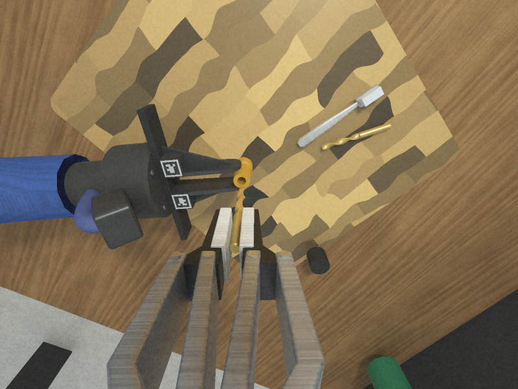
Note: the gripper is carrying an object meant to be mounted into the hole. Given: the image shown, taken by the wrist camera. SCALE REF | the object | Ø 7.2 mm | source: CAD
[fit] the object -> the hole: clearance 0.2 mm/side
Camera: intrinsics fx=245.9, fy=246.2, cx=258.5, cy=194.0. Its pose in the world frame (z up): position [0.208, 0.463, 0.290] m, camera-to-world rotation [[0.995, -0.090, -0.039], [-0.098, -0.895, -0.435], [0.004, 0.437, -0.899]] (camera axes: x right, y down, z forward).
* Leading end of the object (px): [241, 189]
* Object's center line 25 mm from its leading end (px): [240, 203]
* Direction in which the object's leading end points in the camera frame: [-0.01, -0.45, 0.89]
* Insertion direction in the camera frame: [0.00, -0.52, 0.86]
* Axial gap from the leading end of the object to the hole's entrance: 2.9 mm
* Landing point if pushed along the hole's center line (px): [242, 187]

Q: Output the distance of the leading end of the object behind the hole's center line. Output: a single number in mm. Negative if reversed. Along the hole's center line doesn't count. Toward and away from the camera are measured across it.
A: 6.3

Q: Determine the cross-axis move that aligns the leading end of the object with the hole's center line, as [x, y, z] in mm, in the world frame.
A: [0.6, 6.3, 0.6]

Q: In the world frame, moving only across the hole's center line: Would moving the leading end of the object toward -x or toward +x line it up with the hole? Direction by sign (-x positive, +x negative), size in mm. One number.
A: -0.6

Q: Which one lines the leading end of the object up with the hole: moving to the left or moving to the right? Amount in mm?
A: 0.9 mm left

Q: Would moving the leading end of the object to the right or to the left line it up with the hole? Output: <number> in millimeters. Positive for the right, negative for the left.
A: -0.9

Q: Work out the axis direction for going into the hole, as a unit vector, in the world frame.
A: [0.01, 0.09, -1.00]

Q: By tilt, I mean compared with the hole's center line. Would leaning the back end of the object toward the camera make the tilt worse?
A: Yes
